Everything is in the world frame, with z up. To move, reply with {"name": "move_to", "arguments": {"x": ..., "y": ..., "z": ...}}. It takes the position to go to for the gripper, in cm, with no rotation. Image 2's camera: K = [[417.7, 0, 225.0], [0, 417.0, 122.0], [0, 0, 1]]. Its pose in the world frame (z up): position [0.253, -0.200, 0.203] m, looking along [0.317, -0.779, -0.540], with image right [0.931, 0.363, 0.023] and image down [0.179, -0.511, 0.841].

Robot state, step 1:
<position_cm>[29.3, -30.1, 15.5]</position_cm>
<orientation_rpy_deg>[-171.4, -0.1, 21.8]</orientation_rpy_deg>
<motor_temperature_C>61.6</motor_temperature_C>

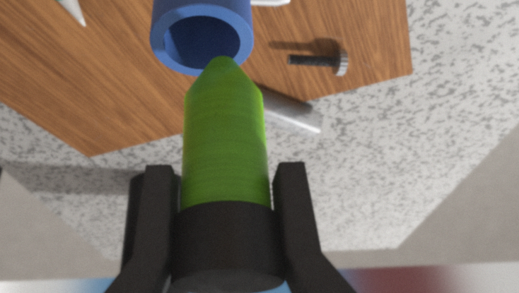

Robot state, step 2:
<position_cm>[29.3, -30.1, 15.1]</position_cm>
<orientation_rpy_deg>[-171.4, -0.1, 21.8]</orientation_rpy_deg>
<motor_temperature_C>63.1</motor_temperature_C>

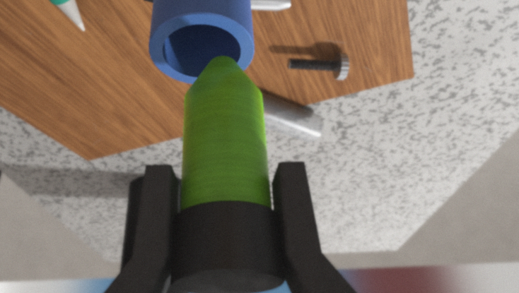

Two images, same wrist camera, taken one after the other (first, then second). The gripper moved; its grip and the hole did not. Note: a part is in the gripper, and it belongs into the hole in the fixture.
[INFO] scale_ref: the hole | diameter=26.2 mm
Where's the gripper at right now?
[29.3, -30.1, 15.1]

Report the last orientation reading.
[-171.4, -0.1, 21.8]

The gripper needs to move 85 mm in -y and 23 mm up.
{"name": "move_to", "arguments": {"x": 29.3, "y": -38.6, "z": 17.4}}

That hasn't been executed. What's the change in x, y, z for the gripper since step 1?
[0.0, 0.0, -0.4]
